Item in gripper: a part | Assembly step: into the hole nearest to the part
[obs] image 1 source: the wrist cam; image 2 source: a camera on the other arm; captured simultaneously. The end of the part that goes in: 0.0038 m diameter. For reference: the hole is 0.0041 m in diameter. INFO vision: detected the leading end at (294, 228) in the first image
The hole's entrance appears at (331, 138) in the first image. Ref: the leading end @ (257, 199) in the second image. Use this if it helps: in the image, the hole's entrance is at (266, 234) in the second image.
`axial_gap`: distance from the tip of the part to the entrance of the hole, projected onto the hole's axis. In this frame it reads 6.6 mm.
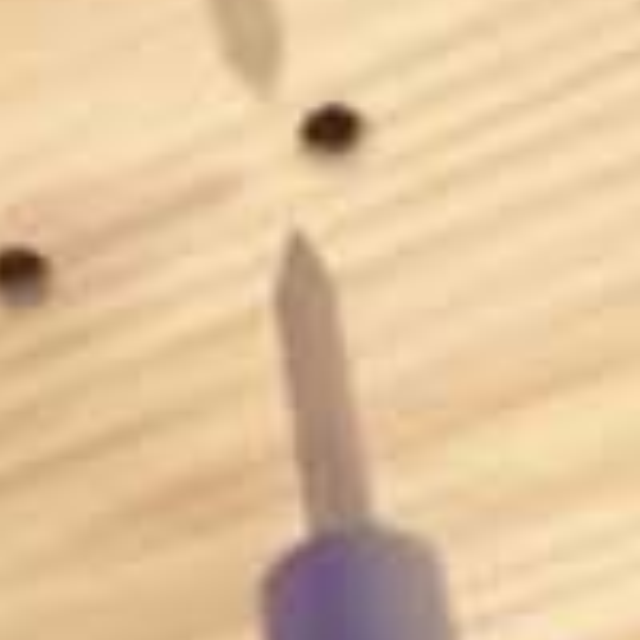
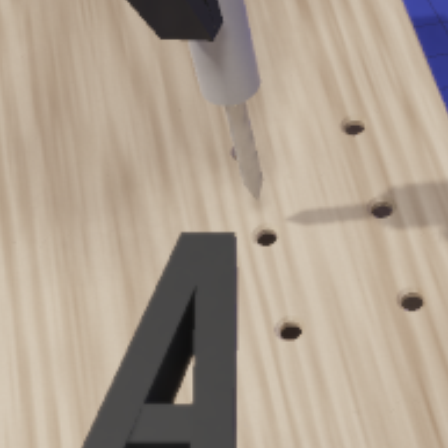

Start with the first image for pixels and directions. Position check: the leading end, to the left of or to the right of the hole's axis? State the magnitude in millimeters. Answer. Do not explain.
left, 3 mm

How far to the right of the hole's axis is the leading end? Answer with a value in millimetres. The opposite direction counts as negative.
-3

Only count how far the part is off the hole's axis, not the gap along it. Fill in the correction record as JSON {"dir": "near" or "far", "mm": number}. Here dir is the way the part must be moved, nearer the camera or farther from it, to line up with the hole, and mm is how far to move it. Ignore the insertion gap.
{"dir": "near", "mm": 1}

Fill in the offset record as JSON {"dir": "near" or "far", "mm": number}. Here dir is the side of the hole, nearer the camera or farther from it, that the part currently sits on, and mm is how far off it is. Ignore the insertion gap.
{"dir": "far", "mm": 1}

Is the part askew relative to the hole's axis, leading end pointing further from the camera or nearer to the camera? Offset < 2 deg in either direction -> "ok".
ok
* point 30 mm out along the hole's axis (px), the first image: (389, 477)
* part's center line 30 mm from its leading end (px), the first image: (351, 586)
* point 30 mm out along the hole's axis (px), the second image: (241, 124)
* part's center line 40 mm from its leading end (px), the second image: (220, 41)
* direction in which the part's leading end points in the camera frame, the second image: [0.15, 0.60, 0.79]
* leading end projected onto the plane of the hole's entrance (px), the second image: (262, 222)
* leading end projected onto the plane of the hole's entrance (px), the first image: (284, 161)
